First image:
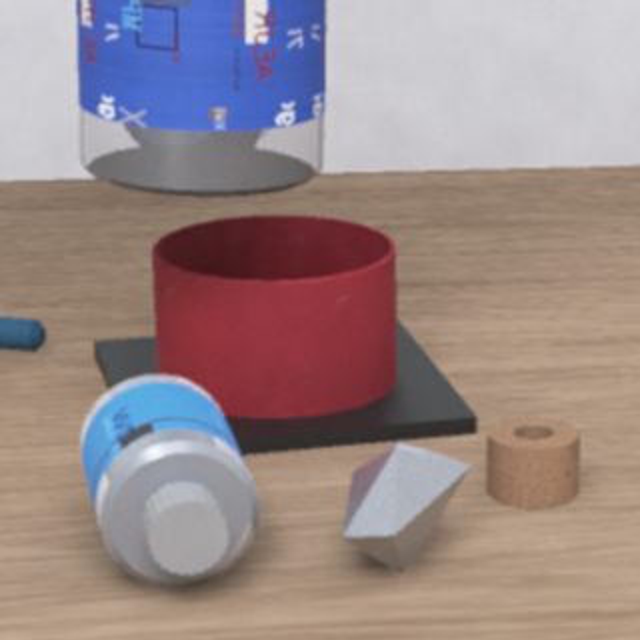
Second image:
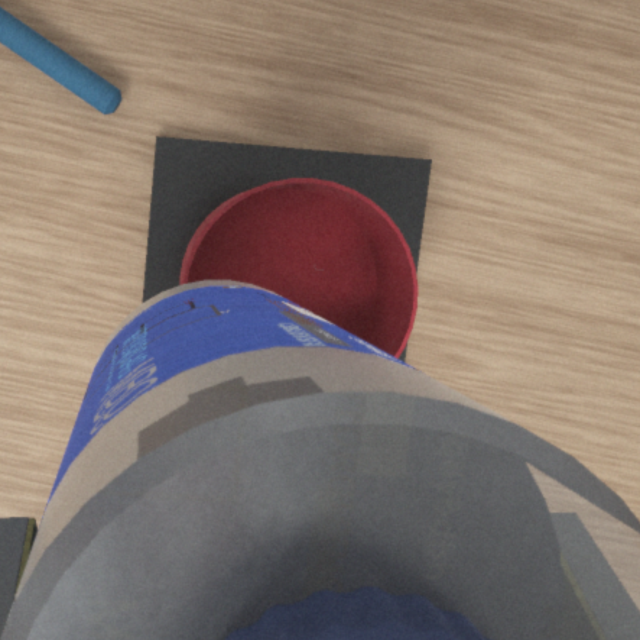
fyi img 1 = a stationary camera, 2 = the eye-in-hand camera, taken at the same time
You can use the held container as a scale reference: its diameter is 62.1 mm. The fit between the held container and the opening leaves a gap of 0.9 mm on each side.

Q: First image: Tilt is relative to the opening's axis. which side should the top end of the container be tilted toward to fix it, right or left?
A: left
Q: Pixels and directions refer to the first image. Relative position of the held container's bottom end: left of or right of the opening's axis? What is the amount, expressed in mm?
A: Left, 18.2 mm
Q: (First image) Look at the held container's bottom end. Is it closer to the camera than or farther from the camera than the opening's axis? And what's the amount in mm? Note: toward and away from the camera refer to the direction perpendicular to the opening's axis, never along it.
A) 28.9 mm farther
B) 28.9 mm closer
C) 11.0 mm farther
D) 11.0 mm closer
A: B
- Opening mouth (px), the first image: x=274, y=246
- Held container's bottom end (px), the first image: x=202, y=169
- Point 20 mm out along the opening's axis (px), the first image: x=272, y=175
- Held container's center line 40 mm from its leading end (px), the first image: x=202, y=14
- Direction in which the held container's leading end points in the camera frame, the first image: [-0.06, 0.94, 0.35]
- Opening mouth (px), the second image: x=299, y=298
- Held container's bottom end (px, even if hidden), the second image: x=215, y=406
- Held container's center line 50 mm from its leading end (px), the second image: x=244, y=482
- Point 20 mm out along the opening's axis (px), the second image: x=313, y=307
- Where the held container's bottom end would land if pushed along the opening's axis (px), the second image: x=209, y=378
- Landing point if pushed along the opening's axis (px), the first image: x=206, y=278
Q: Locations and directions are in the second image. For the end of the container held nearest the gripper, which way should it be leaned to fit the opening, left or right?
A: left
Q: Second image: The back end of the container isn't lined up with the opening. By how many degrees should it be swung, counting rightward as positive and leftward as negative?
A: -2°
